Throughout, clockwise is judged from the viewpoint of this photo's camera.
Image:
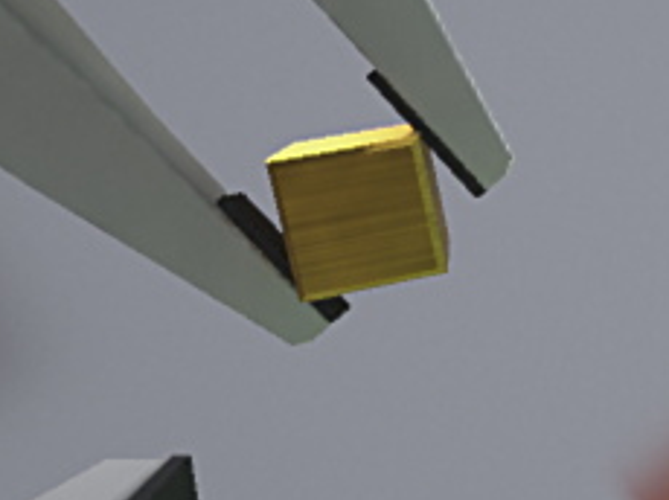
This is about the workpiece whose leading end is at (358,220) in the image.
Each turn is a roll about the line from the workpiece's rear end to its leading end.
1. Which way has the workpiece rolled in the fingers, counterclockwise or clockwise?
clockwise
